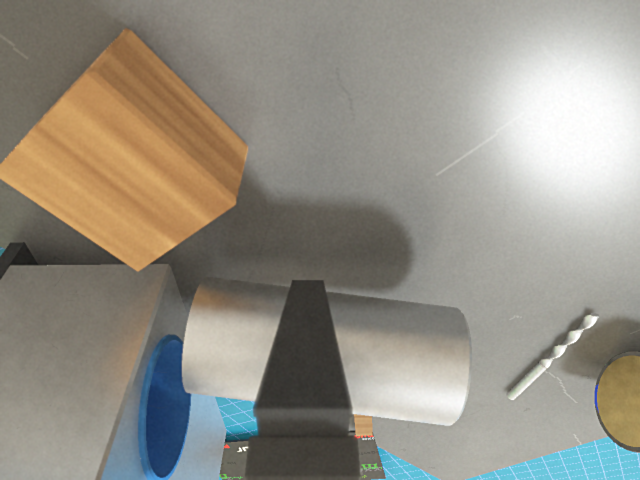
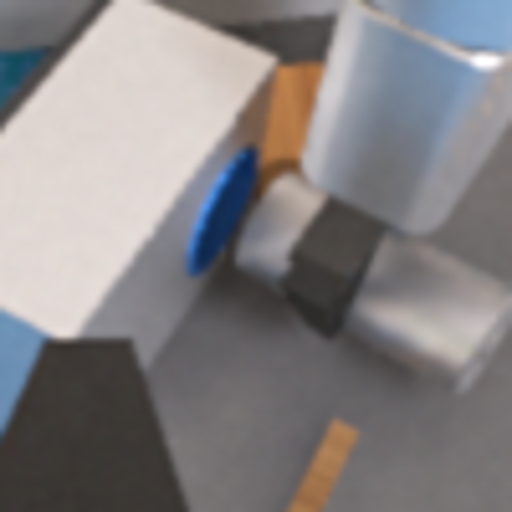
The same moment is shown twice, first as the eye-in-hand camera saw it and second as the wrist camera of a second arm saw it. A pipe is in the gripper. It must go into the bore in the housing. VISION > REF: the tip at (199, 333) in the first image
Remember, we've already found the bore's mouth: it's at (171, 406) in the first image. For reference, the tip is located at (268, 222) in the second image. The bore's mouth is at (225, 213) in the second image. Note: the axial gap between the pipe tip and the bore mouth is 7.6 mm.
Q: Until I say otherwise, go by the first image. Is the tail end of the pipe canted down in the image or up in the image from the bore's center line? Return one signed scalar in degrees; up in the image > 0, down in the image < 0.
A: -7
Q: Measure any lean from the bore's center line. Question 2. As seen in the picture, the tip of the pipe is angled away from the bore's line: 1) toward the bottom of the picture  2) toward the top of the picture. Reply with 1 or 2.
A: 2
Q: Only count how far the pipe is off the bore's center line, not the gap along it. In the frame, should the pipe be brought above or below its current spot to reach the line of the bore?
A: Below
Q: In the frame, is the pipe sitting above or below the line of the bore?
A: Above
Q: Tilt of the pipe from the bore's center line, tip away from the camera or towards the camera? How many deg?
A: towards, 4°
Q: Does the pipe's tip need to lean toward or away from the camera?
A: It needs to lean away from the camera.
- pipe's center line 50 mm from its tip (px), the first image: (385, 356)
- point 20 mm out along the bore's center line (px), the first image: (245, 406)
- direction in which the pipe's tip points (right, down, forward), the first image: [-0.99, -0.12, 0.01]
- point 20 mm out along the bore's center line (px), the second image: (293, 245)
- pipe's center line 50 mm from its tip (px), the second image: (427, 310)
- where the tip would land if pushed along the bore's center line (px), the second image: (244, 211)
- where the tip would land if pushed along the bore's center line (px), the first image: (171, 333)
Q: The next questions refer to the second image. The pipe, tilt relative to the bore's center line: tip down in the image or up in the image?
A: up
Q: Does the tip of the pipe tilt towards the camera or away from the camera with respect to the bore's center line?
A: away
